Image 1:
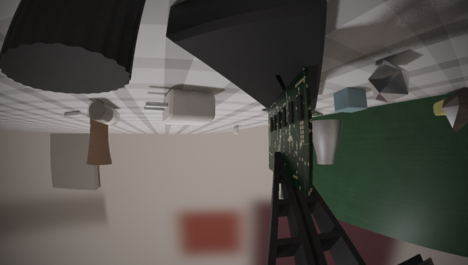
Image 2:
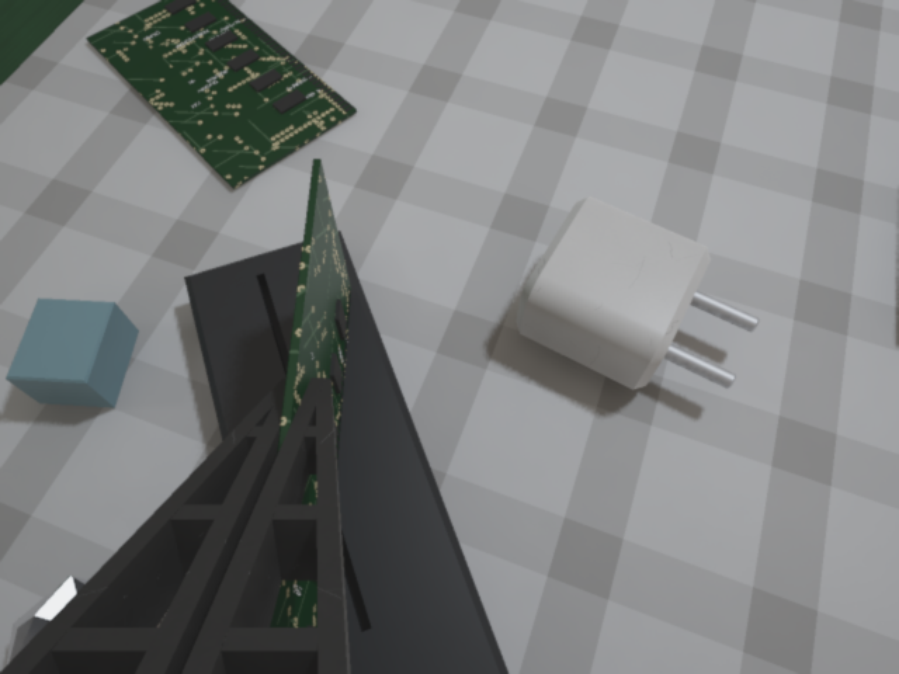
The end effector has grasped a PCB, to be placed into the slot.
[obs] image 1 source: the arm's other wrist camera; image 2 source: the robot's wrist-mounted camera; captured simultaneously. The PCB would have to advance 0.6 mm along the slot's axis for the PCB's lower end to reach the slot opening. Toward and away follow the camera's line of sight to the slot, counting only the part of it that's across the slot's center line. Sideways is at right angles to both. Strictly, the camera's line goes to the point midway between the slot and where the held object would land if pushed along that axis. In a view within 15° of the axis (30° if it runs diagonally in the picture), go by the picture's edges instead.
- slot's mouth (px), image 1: (288, 98)
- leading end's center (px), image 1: (280, 95)
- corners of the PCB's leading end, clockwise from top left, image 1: (302, 69), (305, 69), (270, 108), (268, 108)
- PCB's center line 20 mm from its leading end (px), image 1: (282, 127)
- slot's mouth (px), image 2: (306, 429)
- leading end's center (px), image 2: (334, 462)
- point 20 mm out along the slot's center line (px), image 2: (289, 397)
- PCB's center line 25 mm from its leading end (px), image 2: (317, 426)
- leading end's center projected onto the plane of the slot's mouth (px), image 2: (335, 462)
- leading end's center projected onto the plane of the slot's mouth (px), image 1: (280, 94)
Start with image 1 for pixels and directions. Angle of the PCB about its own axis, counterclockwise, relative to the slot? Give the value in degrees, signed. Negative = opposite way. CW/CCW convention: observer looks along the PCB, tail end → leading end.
-21.0
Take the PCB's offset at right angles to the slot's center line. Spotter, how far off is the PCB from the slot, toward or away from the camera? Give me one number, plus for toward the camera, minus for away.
+10.1 mm
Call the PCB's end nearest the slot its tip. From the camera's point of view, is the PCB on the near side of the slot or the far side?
The near side.
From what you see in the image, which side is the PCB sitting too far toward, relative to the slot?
The left
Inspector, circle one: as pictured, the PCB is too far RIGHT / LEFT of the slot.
Left
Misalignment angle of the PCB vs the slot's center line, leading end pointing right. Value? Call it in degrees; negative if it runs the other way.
0.0
